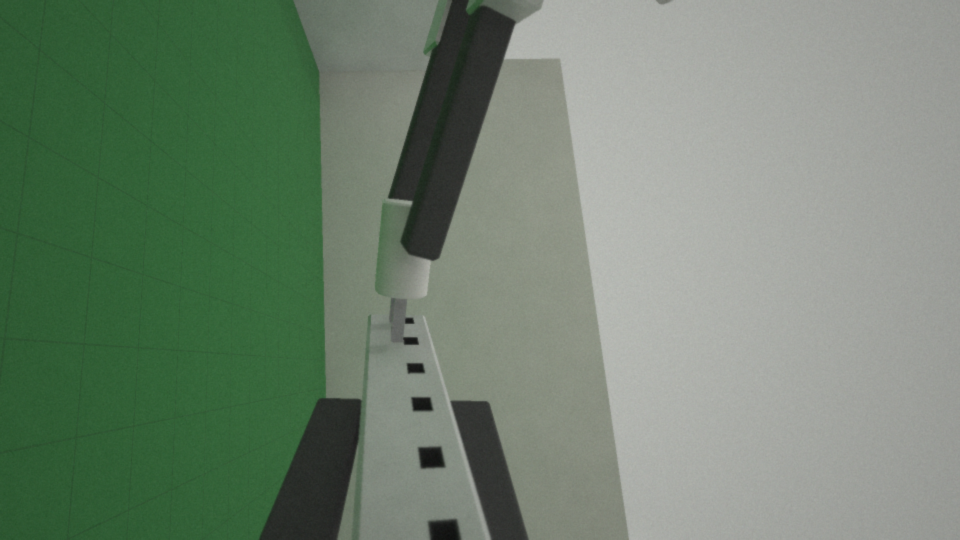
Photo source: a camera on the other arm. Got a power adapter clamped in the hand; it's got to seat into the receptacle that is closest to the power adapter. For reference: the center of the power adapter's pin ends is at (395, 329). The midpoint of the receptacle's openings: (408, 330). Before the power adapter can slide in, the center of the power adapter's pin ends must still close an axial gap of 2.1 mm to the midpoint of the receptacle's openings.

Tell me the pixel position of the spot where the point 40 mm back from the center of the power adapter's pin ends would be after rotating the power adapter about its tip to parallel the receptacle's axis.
(400, 220)
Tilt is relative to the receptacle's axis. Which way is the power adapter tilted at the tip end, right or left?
Left
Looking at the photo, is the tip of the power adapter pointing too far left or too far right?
It's pointing too far left.
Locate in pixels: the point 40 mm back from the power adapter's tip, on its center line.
(406, 220)
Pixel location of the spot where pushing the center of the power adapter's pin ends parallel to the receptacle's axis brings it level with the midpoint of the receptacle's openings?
(395, 335)
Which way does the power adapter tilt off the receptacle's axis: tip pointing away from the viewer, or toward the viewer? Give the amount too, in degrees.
Toward, 3°
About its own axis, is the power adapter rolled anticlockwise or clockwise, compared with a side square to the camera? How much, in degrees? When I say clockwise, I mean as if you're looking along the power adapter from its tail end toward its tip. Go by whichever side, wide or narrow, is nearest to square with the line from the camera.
Anticlockwise, 4°
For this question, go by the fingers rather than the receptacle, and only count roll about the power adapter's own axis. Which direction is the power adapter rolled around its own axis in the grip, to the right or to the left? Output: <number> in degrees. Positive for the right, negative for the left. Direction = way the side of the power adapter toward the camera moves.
-6
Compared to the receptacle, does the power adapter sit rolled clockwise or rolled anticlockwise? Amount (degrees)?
0°
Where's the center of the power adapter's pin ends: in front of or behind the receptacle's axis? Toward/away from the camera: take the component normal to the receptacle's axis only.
In front
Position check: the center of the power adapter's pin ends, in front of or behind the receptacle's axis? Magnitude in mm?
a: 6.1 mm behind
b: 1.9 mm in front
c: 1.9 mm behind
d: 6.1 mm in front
d
